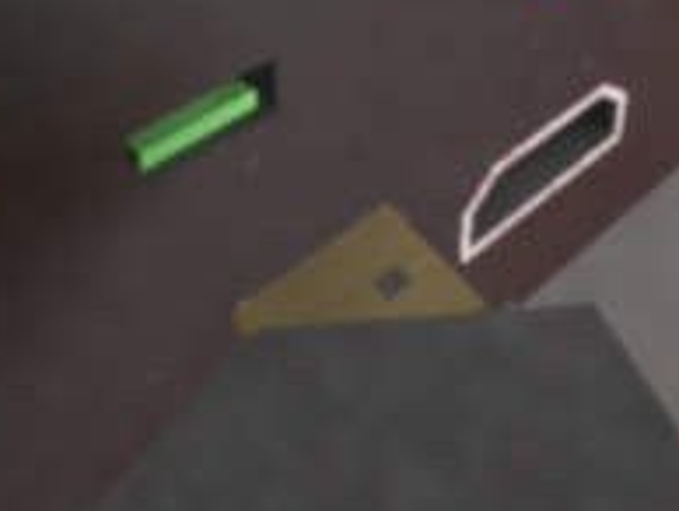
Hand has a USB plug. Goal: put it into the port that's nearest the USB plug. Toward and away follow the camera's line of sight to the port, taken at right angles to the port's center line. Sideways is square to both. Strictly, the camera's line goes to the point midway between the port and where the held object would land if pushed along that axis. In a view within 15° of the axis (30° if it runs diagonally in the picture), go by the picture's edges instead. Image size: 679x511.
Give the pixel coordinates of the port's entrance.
(206, 123)
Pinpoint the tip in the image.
(316, 275)
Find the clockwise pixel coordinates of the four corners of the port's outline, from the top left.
(126, 138), (275, 56), (277, 111), (133, 195)
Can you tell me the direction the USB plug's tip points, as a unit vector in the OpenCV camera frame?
[-0.60, -0.42, 0.68]
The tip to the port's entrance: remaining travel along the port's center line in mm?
10.9 mm
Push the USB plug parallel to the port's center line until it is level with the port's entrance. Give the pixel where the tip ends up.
(208, 194)
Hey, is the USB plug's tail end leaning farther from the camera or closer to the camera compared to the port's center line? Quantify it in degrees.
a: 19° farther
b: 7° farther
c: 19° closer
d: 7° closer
d
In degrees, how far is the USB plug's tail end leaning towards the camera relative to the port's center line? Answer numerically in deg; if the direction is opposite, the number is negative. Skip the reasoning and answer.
7
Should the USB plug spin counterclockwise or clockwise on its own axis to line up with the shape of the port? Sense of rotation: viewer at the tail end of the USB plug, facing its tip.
clockwise
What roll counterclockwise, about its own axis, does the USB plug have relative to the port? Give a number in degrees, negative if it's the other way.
14
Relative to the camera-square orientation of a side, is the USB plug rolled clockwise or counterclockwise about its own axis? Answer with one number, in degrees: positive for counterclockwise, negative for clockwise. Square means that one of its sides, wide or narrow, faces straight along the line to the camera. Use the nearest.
-12
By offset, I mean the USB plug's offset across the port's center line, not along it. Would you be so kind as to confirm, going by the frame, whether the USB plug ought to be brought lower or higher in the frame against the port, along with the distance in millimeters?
Higher, 3.7 mm
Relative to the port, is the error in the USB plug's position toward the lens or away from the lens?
Away from the lens
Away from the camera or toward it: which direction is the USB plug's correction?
Toward the camera.
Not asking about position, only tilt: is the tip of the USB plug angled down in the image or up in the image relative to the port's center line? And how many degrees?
up, 9°
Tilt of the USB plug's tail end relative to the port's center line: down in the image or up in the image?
down
